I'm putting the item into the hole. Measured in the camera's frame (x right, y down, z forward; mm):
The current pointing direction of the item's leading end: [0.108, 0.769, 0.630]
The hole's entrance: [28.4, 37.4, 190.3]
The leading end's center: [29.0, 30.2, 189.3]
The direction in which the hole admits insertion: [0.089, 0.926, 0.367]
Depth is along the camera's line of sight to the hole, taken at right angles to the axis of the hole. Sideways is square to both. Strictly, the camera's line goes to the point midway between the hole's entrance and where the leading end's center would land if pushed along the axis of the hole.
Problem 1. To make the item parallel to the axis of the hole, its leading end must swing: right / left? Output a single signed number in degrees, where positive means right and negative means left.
1
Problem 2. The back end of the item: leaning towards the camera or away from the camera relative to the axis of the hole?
towards
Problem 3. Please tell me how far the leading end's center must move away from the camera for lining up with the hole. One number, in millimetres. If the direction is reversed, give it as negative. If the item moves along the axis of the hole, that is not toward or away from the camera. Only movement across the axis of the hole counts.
-1.9
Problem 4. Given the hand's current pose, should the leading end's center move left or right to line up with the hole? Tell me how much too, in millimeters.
1.0 mm left
